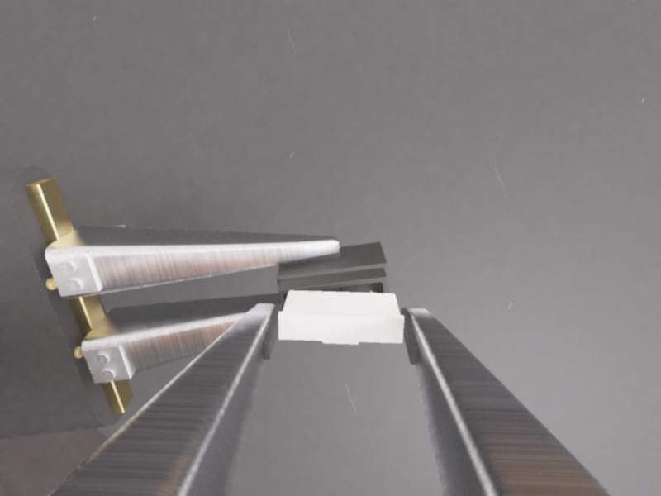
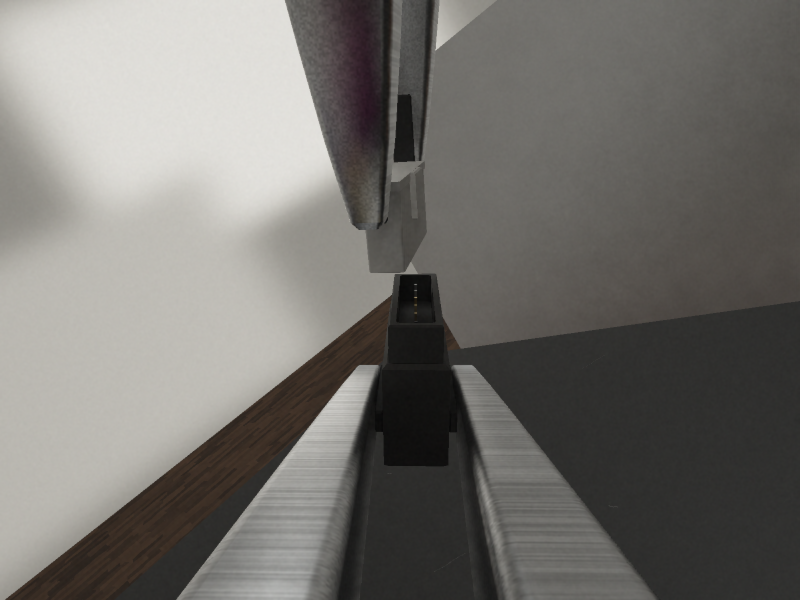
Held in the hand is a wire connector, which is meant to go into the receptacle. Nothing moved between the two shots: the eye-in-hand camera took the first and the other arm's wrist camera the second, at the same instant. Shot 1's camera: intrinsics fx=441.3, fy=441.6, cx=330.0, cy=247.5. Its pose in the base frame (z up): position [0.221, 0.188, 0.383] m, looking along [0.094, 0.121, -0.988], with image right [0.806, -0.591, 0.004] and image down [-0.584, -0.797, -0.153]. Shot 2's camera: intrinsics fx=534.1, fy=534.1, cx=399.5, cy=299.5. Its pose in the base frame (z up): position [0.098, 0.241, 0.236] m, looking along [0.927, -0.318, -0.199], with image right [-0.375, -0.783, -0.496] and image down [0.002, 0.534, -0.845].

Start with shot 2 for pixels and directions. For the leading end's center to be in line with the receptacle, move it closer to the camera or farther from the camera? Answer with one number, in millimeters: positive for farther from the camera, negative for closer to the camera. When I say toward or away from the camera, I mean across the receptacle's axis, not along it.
-3.2
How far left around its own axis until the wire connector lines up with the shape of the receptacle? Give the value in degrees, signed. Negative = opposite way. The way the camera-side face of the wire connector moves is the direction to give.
-9
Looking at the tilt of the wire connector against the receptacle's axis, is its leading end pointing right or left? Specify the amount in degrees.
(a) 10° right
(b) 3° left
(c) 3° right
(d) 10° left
c
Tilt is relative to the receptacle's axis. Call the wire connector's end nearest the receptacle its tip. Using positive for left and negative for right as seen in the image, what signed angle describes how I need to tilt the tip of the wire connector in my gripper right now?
3°
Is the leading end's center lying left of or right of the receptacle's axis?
left
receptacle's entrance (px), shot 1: [333, 298]
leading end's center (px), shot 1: [341, 302]
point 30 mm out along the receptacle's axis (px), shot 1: [334, 339]
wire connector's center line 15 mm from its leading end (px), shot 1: [340, 321]
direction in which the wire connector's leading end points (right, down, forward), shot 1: [0.03, -0.30, 0.95]
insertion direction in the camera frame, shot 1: [0.00, -0.35, 0.93]
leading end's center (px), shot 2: [401, 250]
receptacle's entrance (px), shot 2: [415, 295]
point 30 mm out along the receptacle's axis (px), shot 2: [415, 178]
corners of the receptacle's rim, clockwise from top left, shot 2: [400, 275], [430, 274], [436, 322], [395, 322]
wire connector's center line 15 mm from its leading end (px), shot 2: [397, 192]
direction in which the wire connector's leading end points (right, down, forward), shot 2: [0.07, 0.94, 0.34]
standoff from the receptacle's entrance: 11.3 mm
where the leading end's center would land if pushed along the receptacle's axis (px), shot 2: [402, 292]
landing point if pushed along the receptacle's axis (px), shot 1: [340, 288]
